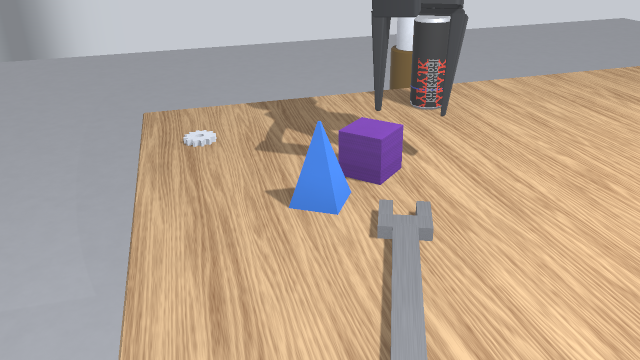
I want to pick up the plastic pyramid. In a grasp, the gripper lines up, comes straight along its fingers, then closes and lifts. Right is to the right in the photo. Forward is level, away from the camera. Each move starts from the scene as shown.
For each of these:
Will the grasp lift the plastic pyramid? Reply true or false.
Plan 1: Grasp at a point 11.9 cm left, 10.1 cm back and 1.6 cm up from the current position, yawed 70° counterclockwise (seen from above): false
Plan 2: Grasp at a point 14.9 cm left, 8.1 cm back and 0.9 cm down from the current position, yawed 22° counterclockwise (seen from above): false
